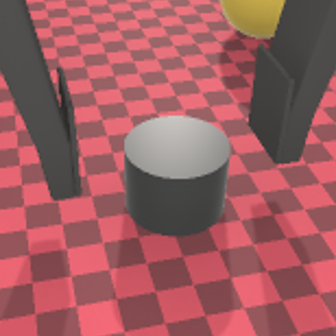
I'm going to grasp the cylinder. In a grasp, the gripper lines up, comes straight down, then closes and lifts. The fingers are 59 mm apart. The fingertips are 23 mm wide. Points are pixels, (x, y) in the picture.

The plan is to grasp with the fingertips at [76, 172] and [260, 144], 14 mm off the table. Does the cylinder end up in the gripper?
Yes
